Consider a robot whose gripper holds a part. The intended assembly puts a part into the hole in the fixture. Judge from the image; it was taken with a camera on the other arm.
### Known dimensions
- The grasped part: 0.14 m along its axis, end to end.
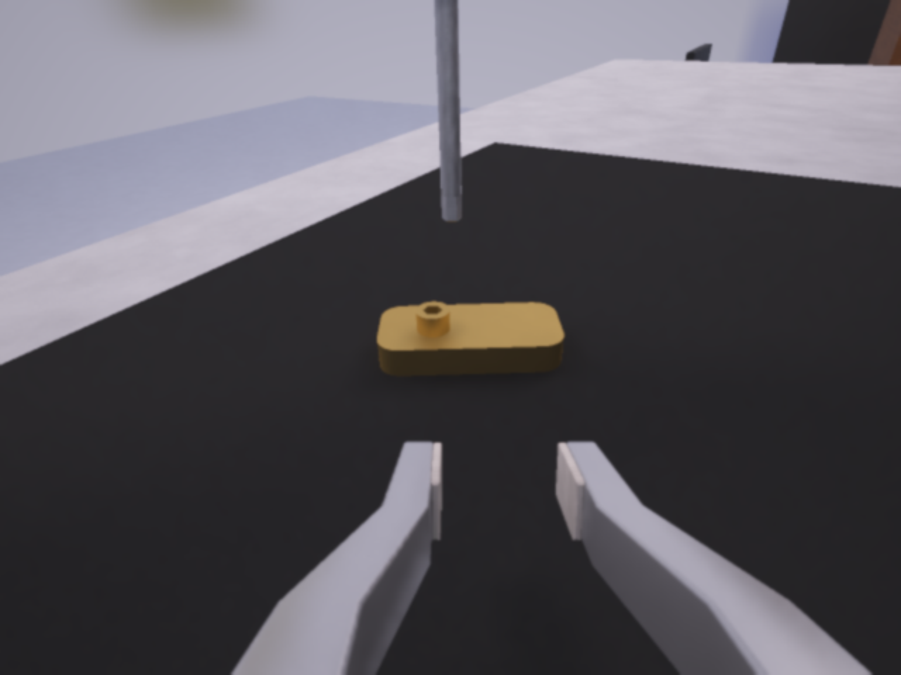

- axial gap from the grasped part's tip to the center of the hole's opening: 4.1 cm
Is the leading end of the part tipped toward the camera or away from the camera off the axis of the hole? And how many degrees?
0°
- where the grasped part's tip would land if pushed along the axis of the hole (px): (454, 308)
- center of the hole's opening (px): (432, 310)
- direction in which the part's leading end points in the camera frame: [0.03, 0.84, 0.54]
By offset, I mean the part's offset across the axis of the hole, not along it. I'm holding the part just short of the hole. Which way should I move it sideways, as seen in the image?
Left.
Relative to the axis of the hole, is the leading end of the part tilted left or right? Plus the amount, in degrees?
0°
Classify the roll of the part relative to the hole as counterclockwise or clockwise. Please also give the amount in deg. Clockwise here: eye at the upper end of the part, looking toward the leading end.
Can't tell exactly from this view: somewhere between 29° clockwise and 5° counterclockwise. I'd look again from closer, or from another side.
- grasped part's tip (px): (452, 219)
